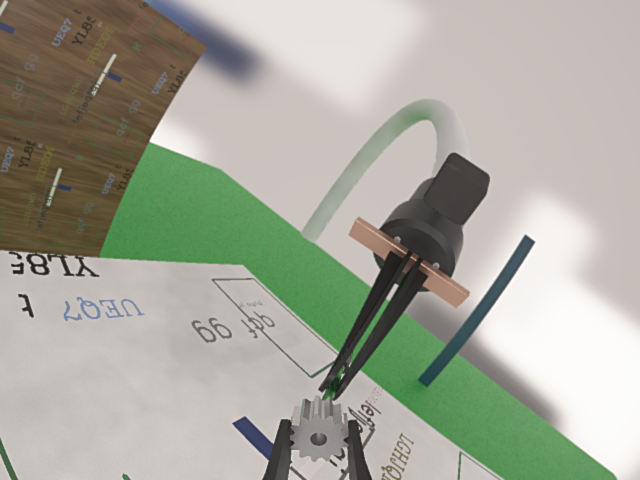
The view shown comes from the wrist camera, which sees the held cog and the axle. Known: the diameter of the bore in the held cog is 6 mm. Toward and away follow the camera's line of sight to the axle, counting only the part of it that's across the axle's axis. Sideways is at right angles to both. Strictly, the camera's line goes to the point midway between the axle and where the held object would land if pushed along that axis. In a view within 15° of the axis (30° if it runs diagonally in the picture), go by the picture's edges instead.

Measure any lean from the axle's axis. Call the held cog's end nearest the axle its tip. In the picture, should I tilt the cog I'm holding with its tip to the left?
No
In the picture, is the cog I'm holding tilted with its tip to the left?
Yes
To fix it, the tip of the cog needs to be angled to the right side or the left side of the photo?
It needs to be angled to the right side.
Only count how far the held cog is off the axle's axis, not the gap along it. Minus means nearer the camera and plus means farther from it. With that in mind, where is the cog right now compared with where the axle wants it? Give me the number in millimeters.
-1.7 mm
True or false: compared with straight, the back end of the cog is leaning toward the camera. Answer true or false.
false
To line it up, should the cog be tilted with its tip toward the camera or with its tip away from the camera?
Tilt it 3° with its tip away from the camera.
